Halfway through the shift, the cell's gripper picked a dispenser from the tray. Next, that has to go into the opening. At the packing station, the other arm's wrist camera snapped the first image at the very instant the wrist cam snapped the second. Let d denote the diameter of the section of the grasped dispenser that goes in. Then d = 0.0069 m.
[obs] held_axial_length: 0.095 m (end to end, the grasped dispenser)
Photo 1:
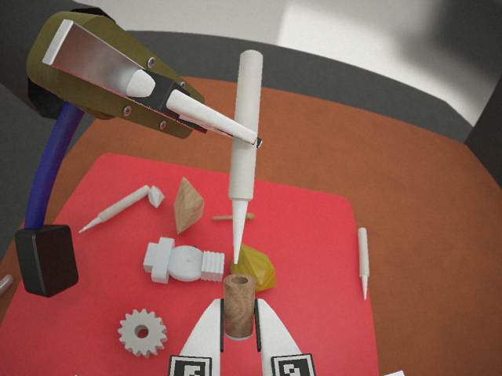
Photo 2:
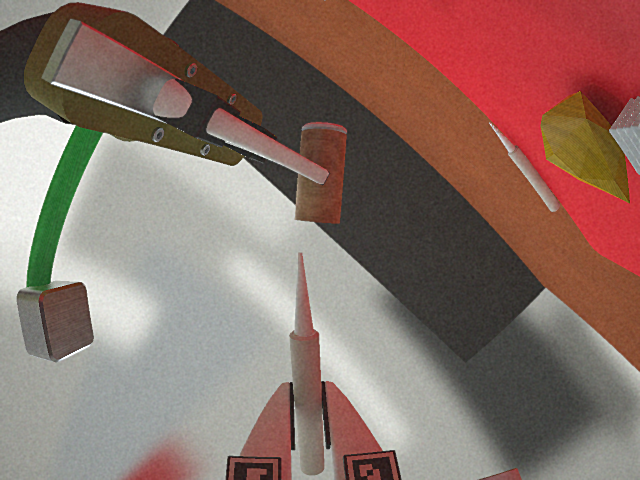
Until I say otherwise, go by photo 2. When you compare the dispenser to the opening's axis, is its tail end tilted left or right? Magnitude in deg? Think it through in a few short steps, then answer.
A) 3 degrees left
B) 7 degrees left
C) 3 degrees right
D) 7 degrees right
Tip at (300, 252)
50 mm back along its center line: (307, 385)
If it were straight, that would be at (291, 387)
The difference has a component of 15.6 px right
At about 2.73 px/mm, that's 15.6 / 2.73 = 5.7 mm
Its tail end leans asin(5.7 / 50) = 7° that way, so its tip points left
Answer: D
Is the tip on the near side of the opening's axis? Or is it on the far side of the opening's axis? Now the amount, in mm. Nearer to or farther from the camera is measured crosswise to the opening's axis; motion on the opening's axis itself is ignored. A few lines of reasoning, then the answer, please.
Photo 2: tip at (300, 252), opening at (317, 221)
Photo 1: tip at (235, 263), opening at (239, 280)
Let g be the gap along the axis, d the offset away from photo 2's camera, and s the offset to the right in photo 2
s ≈ -4.8 mm
In photo 2 it looks 10.6 mm out along the axis: 1.0 g - 0.05 d = 10.6
In photo 1 it looks -1.9 mm across the axis (right is positive): 0.99 d + 0.14 s = -1.9
Solving: g = 10.5 mm, d = -1.2 mm
Answer: near side, 1.2 mm
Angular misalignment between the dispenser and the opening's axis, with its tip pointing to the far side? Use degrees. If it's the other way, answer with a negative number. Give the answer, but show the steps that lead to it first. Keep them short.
Tip at (300, 252)
50 mm back along its center line: (307, 385)
If it were straight, that would be at (291, 387)
The difference has a component of 2.2 px to the far side
At about 1.36 px/mm, that's 2.2 / 1.36 = 1.6 mm
Its tail end leans asin(1.6 / 50) = 2° that way, so its tip points to the near side
Answer: -2
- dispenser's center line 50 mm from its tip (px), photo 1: (244, 148)
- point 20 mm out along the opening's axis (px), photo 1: (240, 240)
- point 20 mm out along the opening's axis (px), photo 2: (312, 281)
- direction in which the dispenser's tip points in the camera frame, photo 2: [-0.04, -0.99, -0.14]
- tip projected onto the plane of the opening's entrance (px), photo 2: (302, 220)
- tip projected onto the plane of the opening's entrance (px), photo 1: (235, 284)
